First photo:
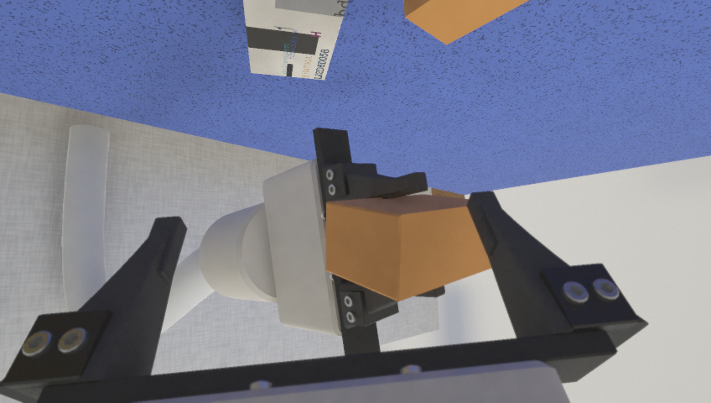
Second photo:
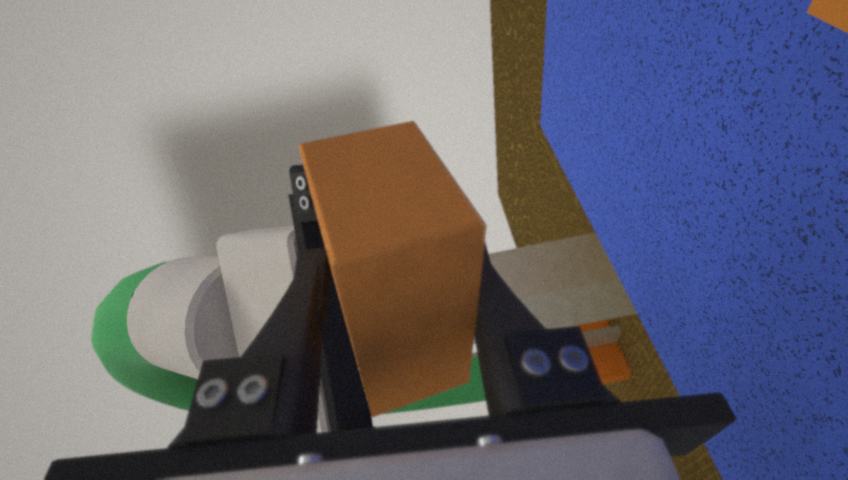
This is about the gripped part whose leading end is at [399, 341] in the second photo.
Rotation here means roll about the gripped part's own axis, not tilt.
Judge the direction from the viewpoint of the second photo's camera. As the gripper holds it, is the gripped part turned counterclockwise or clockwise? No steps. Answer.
Counterclockwise
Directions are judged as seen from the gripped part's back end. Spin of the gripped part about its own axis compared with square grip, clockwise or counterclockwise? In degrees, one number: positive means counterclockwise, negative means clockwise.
15
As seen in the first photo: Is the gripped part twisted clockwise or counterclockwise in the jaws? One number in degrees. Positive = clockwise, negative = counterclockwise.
15
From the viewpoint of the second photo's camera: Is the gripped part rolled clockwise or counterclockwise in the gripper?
Counterclockwise
